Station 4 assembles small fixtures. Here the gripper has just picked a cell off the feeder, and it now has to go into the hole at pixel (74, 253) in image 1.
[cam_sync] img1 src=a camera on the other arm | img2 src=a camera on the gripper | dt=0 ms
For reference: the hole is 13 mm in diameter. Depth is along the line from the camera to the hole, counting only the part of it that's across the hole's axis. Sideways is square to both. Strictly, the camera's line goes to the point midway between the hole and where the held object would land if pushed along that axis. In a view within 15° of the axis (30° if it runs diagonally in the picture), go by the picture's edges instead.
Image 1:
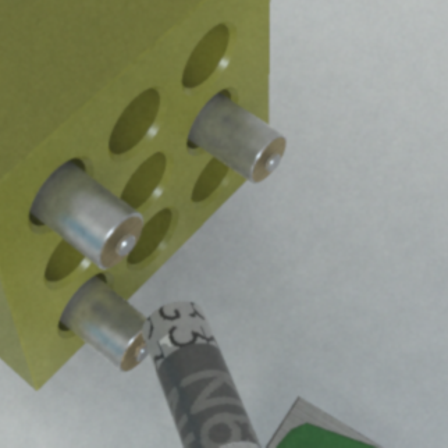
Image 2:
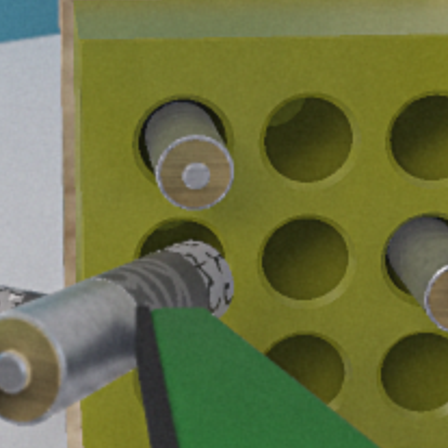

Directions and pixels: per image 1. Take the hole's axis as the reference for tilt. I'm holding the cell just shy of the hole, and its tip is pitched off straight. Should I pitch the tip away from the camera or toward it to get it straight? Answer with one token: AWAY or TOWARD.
TOWARD
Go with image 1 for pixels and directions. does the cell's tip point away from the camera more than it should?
yes
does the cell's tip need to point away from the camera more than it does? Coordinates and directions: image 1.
no
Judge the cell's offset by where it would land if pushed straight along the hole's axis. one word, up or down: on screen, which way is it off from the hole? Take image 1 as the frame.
up
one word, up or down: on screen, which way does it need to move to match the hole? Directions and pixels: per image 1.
down
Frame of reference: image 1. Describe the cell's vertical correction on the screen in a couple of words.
Move it down
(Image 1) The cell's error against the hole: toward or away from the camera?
Toward
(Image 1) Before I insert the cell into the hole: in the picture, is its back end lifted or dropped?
Dropped
